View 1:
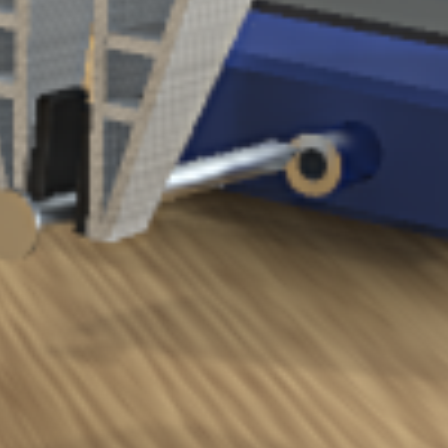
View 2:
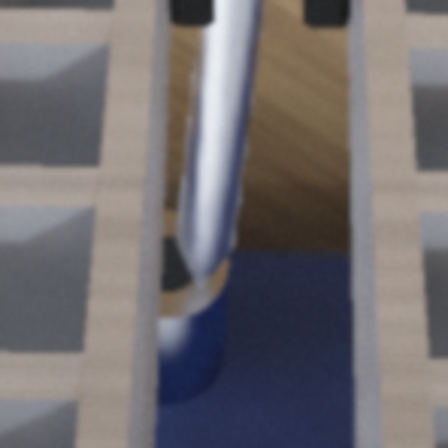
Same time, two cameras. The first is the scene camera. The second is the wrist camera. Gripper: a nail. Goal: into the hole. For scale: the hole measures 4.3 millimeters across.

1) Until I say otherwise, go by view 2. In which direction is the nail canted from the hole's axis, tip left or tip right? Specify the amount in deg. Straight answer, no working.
Left, 3 deg
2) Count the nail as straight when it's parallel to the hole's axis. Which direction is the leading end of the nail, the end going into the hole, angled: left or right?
left
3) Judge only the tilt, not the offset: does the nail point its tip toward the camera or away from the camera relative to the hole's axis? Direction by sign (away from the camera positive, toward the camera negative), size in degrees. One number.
0
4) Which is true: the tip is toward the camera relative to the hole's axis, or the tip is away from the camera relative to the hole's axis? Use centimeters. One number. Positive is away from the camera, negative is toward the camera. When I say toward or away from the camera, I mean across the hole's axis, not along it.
-0.2
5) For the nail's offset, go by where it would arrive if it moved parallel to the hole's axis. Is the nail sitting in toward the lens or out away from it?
in
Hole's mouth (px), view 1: (312, 164)
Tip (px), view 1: (298, 149)
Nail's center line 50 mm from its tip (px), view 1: (74, 207)
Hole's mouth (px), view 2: (167, 263)
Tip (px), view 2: (199, 284)
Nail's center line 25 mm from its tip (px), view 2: (227, 57)
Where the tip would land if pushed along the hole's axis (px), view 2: (199, 286)
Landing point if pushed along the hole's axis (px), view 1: (298, 149)
